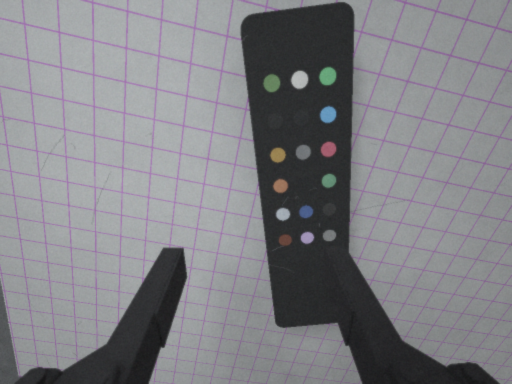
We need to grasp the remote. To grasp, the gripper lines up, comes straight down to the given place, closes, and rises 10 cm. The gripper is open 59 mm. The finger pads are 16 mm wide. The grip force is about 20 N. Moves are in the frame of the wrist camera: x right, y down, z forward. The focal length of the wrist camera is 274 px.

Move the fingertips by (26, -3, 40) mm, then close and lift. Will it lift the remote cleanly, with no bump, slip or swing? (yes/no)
yes

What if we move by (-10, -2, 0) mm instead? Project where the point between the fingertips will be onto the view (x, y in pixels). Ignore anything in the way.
(230, 256)

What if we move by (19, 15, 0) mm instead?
(298, 296)
